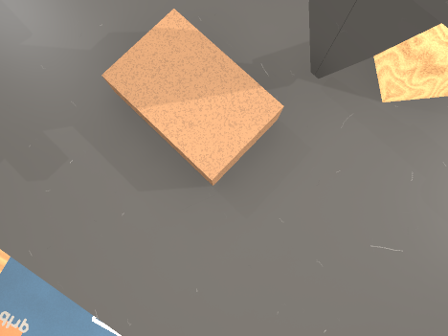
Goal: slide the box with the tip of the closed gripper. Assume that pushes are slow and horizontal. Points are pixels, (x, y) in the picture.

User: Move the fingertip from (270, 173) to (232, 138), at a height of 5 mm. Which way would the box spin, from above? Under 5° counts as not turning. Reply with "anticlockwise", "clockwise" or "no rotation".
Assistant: no rotation
